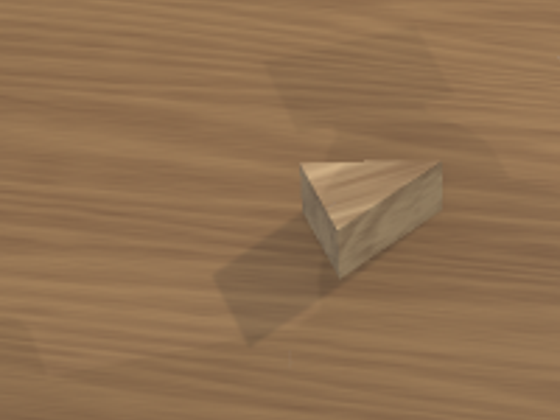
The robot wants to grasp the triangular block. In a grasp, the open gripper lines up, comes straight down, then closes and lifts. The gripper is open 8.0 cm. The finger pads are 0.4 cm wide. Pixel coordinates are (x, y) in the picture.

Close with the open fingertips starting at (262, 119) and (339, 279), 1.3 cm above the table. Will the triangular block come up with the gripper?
No
